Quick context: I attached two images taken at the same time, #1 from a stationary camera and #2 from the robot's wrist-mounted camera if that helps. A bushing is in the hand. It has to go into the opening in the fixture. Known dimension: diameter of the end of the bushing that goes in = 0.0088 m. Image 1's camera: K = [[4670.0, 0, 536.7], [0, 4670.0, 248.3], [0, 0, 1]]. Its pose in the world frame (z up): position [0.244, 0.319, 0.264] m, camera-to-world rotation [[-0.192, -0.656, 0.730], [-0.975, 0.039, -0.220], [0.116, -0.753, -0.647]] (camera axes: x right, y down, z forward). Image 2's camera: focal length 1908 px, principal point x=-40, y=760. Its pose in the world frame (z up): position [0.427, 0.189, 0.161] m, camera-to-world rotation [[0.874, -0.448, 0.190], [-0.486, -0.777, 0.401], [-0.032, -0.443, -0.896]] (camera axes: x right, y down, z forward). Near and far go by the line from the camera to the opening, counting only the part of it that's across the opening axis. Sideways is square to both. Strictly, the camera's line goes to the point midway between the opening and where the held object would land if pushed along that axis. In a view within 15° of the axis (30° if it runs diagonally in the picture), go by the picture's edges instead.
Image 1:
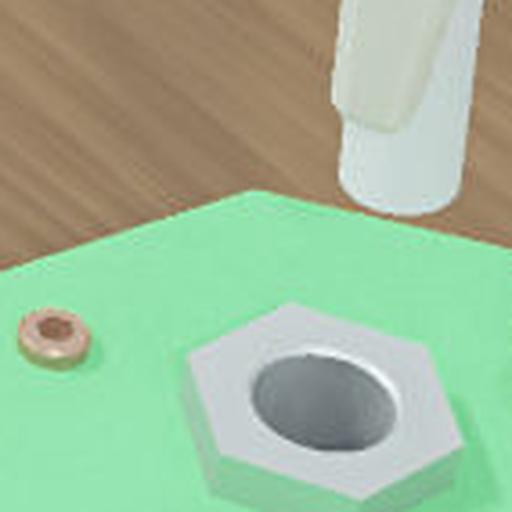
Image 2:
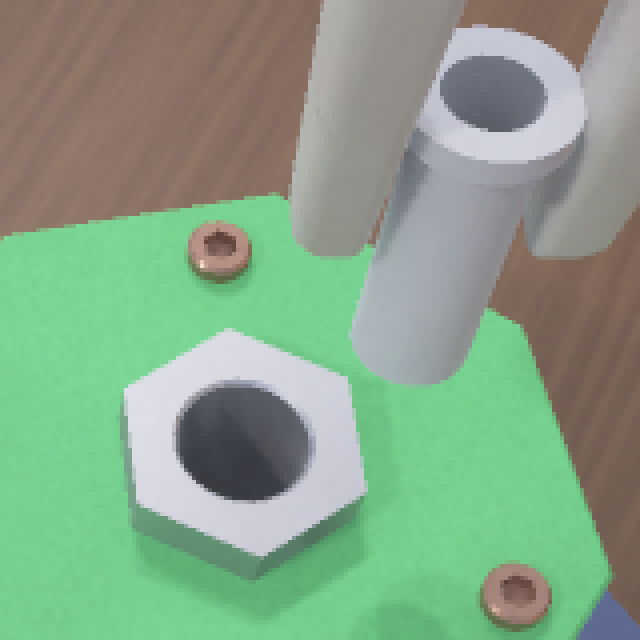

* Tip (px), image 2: x=409, y=339

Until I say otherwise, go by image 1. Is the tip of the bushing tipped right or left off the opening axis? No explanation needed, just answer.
Right

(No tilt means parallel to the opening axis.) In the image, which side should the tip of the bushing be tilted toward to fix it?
Left
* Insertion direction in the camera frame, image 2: [-0.02, 0.37, 0.93]
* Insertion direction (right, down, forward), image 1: [-0.21, 0.76, 0.62]

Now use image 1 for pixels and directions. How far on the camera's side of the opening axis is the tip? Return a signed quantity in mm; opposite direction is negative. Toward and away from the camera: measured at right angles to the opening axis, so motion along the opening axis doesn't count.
-10.0

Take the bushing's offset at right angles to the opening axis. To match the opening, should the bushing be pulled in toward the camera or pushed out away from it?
Pulled in
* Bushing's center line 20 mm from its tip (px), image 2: x=478, y=136

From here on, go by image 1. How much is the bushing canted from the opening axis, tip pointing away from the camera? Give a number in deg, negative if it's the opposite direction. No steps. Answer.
-1
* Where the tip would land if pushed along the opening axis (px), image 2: x=368, y=436
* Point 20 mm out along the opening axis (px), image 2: x=289, y=292
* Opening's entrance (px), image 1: x=325, y=399
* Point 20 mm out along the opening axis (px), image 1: x=377, y=189
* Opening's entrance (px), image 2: x=244, y=440
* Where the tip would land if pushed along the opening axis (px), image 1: x=364, y=318
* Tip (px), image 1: x=399, y=177

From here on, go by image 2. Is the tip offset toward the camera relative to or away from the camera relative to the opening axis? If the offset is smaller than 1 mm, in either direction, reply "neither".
Away

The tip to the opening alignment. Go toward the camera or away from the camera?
Toward
